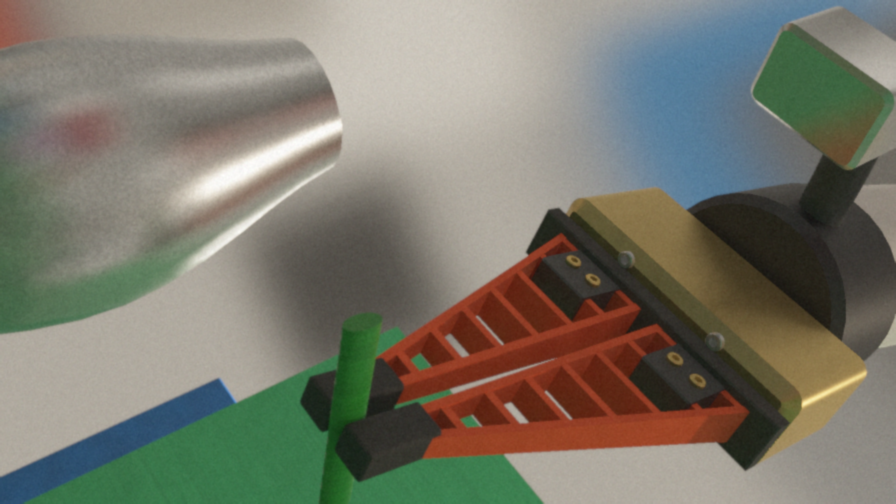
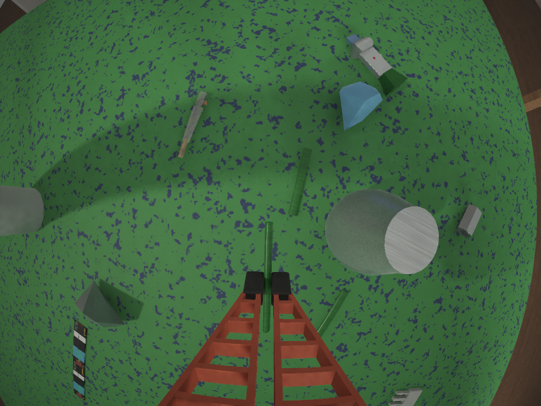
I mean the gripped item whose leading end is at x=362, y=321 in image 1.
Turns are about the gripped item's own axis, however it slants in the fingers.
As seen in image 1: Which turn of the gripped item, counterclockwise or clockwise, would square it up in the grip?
Counterclockwise
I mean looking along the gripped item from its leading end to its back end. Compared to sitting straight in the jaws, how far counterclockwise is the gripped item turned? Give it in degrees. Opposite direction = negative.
-10
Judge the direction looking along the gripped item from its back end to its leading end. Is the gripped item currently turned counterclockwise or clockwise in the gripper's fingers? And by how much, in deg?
Counterclockwise, 10°
